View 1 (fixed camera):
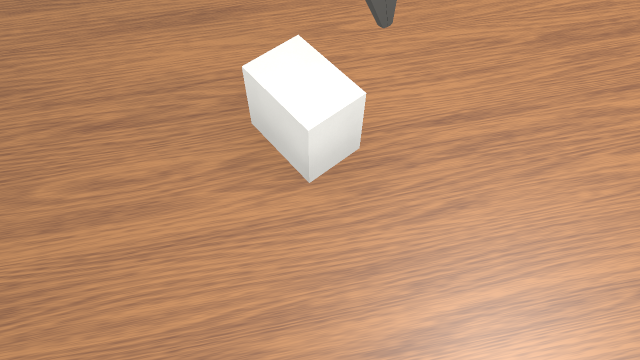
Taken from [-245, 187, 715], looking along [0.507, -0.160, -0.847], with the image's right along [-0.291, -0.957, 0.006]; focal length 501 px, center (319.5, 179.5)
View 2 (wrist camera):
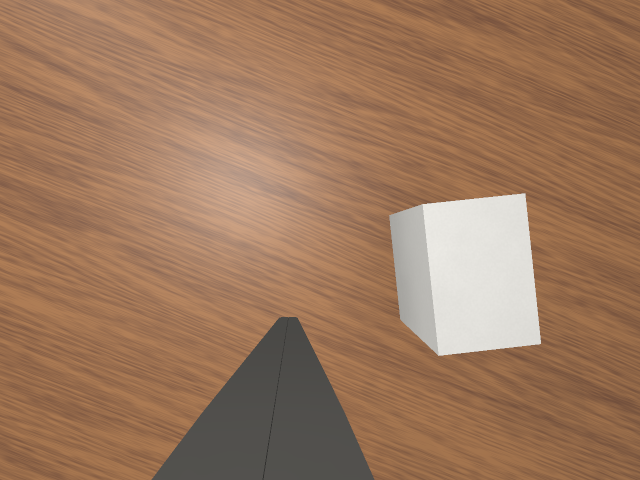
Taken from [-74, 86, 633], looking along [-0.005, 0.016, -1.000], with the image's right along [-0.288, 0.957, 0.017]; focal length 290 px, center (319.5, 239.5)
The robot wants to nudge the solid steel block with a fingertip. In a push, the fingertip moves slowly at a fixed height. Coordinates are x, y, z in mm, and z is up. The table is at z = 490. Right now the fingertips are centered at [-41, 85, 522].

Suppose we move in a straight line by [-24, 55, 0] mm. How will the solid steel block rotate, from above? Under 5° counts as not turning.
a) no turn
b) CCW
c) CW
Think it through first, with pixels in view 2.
The push goes from [288, 320] to [442, 302].
In view 2, it goes mostly right.
The center of mass is at [451, 268]. Projected to the push's height, it's at [462, 270].
The push's line passes below the center of mass.
Pushing right, below the center of mass, turns it counterclockwise.
Answer: b
